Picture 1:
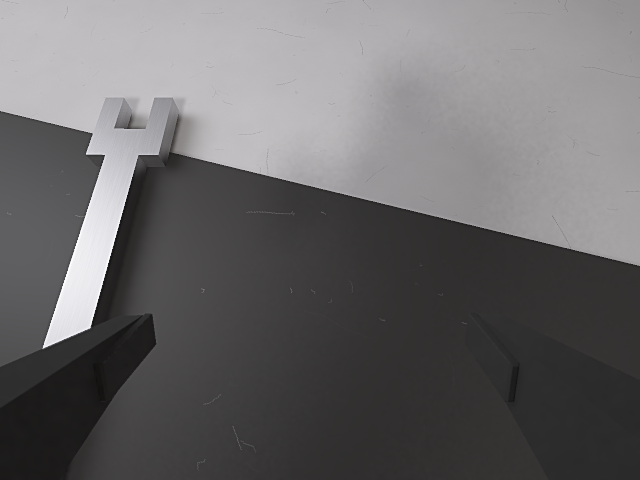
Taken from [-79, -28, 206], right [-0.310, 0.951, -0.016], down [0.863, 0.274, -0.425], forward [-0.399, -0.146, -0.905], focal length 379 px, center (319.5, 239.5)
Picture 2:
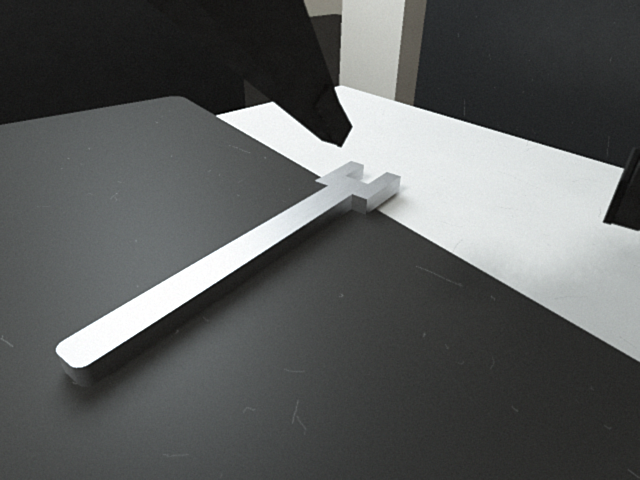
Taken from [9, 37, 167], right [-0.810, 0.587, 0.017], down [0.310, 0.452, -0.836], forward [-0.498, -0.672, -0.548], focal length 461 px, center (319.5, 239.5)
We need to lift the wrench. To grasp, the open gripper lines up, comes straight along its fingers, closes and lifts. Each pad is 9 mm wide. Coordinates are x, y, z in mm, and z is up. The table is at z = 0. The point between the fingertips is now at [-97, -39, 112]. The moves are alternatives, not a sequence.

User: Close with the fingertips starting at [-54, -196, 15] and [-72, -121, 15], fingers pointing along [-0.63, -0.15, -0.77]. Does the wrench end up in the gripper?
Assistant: No.

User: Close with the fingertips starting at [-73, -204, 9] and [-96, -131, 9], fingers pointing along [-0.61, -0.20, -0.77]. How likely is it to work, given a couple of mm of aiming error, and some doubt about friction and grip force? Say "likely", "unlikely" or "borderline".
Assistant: borderline

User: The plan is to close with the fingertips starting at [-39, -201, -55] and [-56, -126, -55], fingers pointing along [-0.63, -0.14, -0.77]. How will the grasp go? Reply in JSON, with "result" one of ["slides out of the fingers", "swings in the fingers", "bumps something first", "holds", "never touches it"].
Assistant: {"result": "bumps something first"}

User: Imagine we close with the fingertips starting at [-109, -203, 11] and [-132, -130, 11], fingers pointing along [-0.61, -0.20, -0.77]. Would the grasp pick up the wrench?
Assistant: Yes

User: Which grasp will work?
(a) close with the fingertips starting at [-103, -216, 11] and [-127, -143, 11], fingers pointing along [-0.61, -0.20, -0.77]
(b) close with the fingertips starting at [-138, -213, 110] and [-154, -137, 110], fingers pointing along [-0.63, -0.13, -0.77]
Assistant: (a)

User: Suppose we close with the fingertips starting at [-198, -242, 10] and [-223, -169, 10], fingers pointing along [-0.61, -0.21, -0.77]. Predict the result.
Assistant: It swings in the fingers, since they grip too far from its center of mass.

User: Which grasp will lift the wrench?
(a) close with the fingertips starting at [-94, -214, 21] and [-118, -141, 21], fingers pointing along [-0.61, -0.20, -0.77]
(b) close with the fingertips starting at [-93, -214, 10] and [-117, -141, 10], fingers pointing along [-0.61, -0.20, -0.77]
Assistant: (b)
